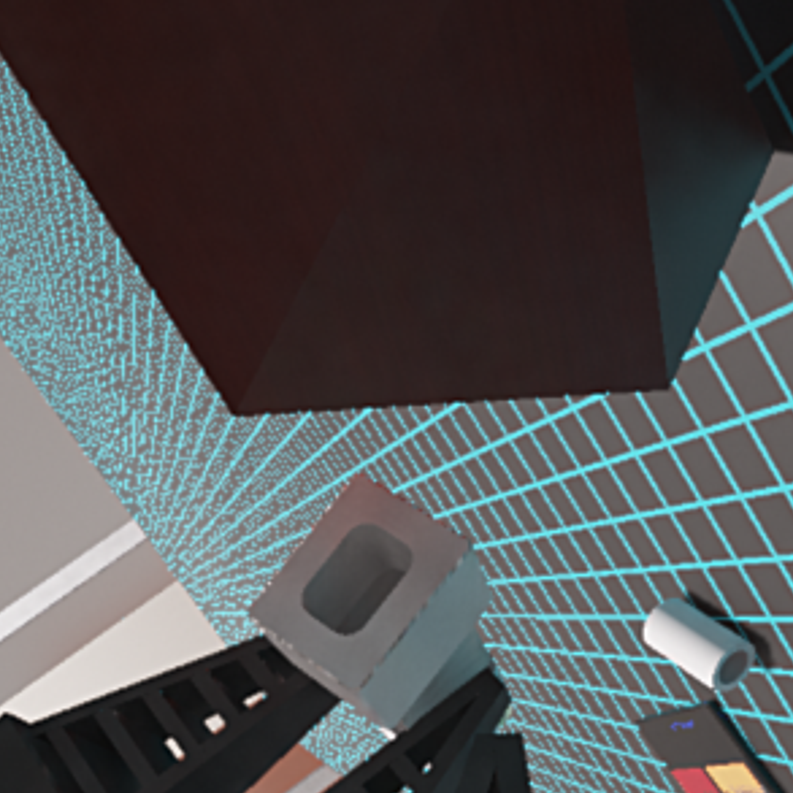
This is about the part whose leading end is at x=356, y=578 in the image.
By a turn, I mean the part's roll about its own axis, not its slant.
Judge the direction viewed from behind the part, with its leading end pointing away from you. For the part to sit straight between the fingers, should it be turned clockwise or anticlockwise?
Anticlockwise
